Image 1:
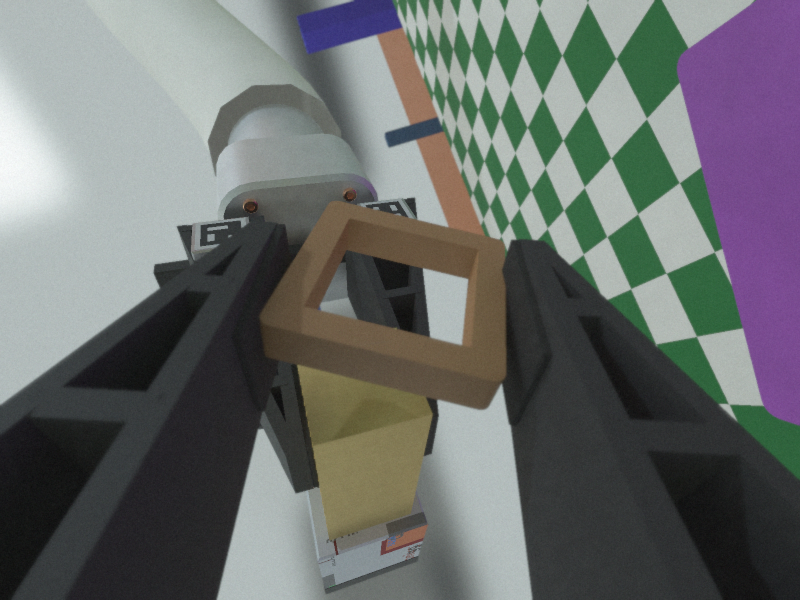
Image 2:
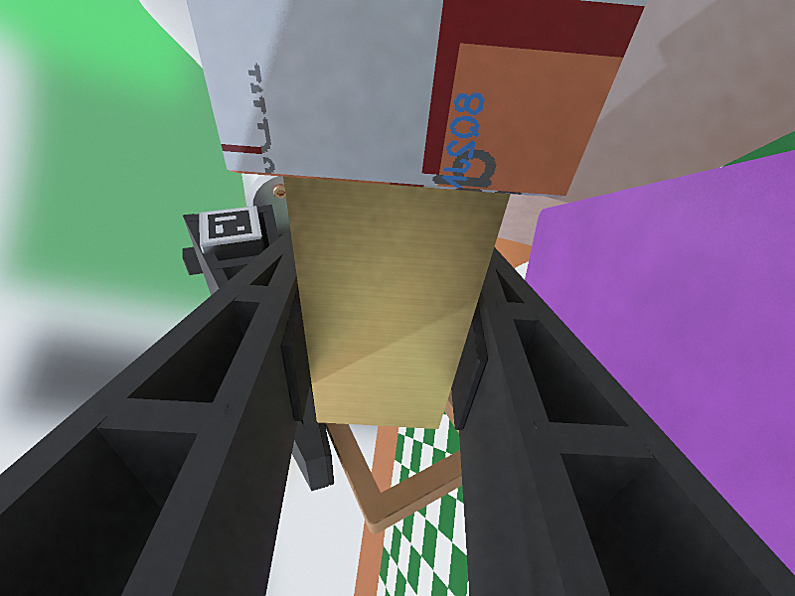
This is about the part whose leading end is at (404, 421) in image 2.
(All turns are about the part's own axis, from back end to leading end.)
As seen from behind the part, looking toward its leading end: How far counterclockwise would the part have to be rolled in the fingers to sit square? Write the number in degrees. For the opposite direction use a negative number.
+8.9

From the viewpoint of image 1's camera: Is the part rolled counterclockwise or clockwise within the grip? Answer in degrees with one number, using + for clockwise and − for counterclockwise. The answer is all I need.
+8.9

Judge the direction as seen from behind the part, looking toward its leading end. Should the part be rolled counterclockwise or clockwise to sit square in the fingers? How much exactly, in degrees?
Counterclockwise, 8.9°

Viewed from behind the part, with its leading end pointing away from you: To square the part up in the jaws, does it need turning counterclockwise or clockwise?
Counterclockwise
